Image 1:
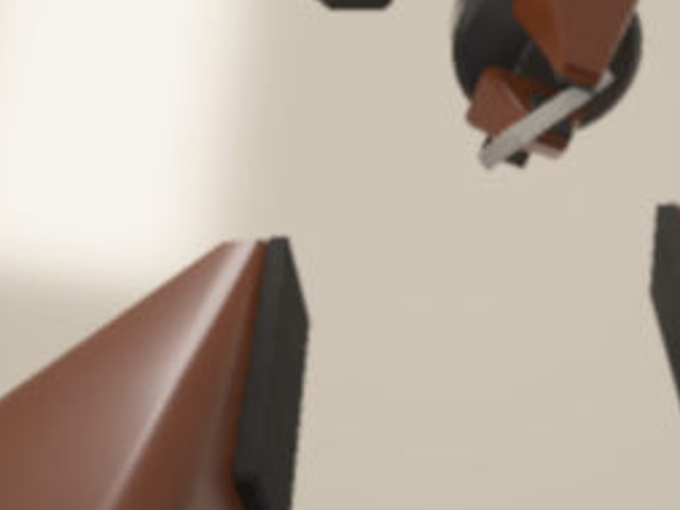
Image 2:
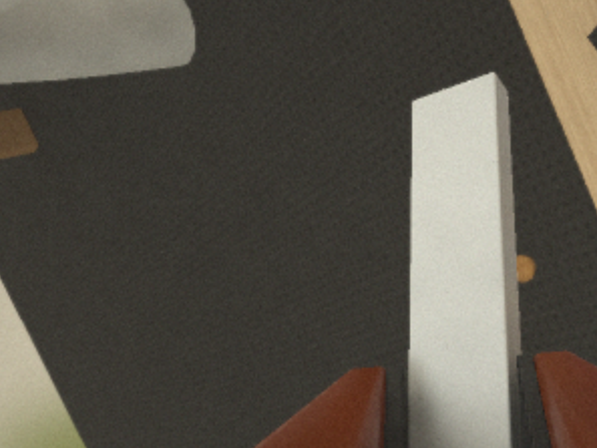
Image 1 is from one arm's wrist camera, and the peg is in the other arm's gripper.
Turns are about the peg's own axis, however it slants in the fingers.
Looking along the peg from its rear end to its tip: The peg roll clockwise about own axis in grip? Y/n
no

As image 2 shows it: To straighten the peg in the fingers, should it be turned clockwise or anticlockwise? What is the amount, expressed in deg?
24.8 deg clockwise

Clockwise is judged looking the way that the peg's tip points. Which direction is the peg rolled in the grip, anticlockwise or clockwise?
anticlockwise

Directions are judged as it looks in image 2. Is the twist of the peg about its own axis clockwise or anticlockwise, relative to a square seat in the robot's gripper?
anticlockwise
